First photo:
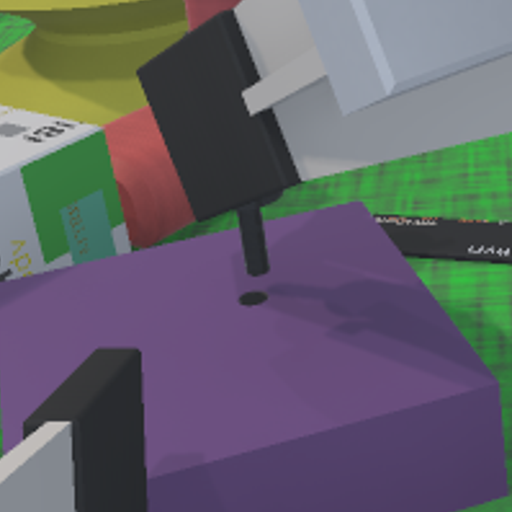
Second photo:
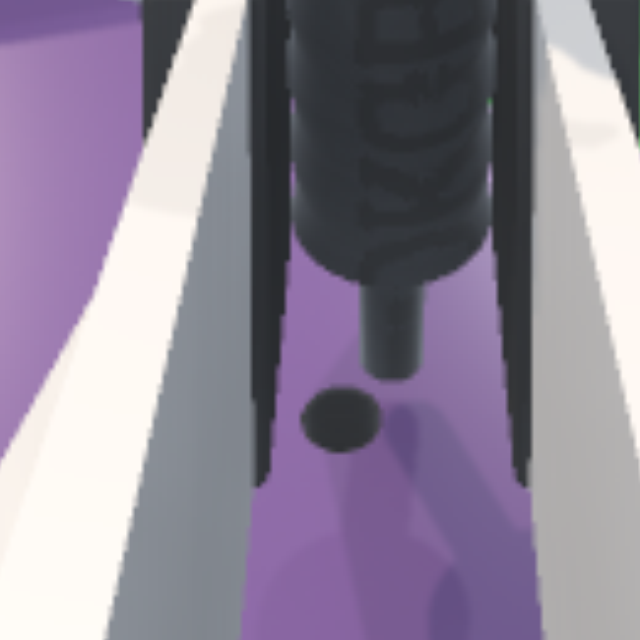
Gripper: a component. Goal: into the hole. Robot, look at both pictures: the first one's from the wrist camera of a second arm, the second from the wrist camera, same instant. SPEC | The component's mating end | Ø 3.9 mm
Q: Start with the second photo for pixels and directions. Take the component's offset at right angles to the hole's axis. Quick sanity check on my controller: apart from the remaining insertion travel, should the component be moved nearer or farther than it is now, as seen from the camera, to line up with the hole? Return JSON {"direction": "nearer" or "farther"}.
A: {"direction": "nearer"}

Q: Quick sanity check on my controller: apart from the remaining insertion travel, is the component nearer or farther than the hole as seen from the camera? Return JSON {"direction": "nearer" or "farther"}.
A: {"direction": "farther"}

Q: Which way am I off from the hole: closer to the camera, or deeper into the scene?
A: Deeper into the scene.

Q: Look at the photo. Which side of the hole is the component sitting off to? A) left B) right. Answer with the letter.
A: B

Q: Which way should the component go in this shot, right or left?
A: It should go left.

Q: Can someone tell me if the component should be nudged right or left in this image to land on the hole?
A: It should be nudged left.
